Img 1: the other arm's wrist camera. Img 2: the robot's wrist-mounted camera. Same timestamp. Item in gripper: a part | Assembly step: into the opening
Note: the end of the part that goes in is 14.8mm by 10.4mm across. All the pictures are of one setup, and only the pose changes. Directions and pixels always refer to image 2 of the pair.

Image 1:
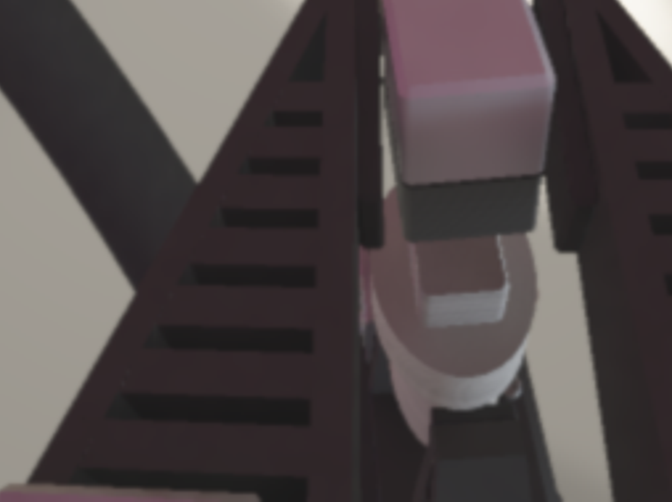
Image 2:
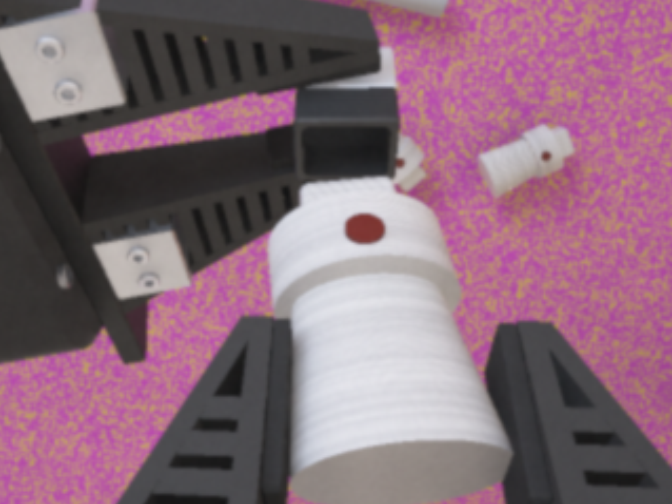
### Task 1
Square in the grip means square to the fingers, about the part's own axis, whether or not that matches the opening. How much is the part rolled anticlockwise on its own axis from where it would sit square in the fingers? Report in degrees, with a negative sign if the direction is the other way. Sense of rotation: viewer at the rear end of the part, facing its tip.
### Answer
0

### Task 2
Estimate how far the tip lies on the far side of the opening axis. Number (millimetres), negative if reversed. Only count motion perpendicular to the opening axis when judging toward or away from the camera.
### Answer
-0.2

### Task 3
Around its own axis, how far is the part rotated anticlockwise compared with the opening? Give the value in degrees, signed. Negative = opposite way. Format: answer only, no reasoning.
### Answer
0
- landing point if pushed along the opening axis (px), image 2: (345, 151)
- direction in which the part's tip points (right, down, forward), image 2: [-0.06, -0.70, 0.71]

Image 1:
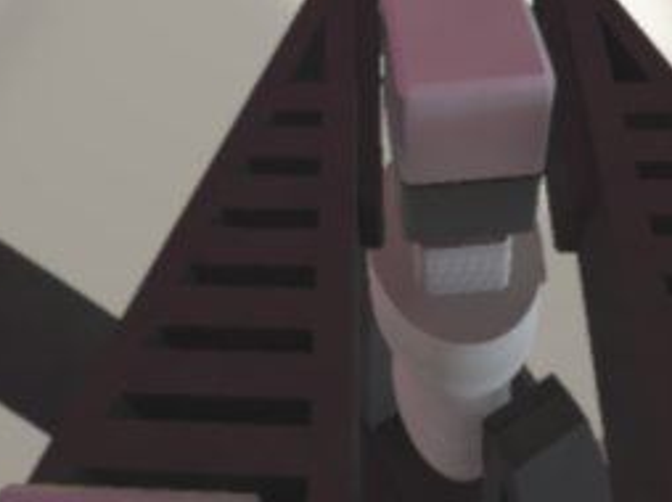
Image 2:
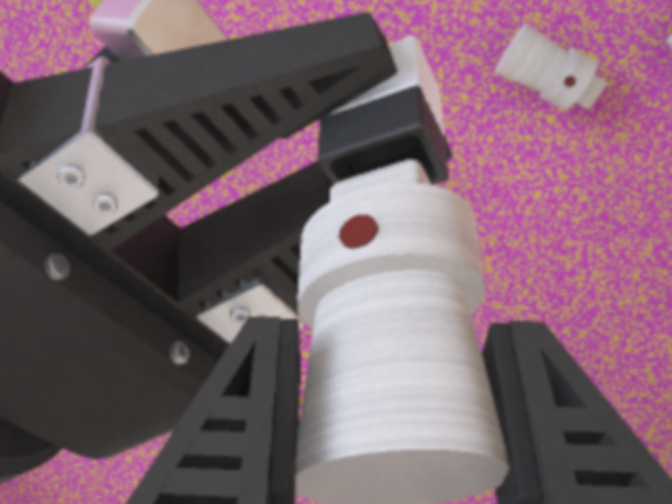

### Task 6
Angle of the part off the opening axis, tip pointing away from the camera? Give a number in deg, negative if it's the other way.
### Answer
0

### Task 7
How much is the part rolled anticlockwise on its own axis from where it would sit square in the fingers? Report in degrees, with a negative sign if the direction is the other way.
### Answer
25

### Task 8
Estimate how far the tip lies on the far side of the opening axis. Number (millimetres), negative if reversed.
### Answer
0.1

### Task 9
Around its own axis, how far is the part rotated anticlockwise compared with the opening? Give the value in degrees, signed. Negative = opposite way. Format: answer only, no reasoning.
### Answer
0
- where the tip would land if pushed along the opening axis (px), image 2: (383, 170)
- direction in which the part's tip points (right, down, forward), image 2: [0.09, -0.76, 0.65]
